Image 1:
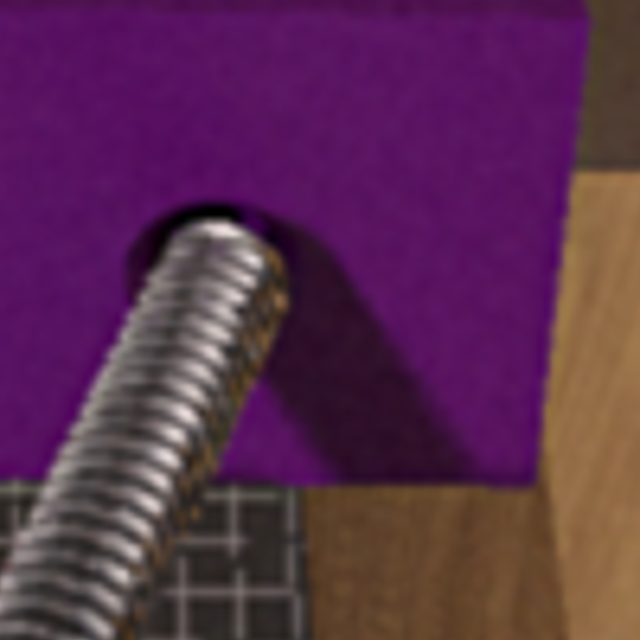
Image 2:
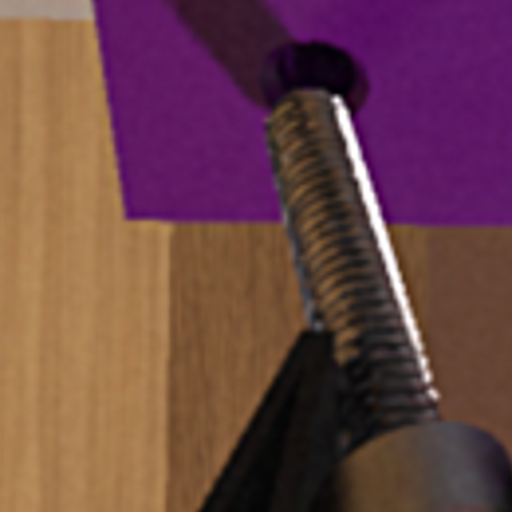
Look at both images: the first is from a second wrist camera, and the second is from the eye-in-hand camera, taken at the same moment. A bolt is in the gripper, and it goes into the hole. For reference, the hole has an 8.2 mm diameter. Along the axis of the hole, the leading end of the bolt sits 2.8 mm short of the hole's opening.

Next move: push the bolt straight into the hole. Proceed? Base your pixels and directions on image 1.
Not yet. Swing the bolt's rear end 21° right and 3° towards the camera, pivoting on its tip. Shift the bolt 0.9 mm left and 2.4 mm away from the camera. Then slide it straight in.
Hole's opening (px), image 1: [214, 273]
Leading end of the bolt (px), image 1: [229, 271]
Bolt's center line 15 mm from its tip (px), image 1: [142, 456]
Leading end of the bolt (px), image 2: [303, 121]
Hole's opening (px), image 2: [314, 82]
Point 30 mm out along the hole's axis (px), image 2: [244, 331]
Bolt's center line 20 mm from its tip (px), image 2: [340, 257]
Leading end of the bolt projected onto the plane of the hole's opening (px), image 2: [309, 101]
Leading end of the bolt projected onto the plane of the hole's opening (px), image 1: [227, 241]

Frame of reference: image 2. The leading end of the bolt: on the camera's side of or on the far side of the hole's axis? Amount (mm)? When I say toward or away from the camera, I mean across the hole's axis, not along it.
2.5 mm to the far side
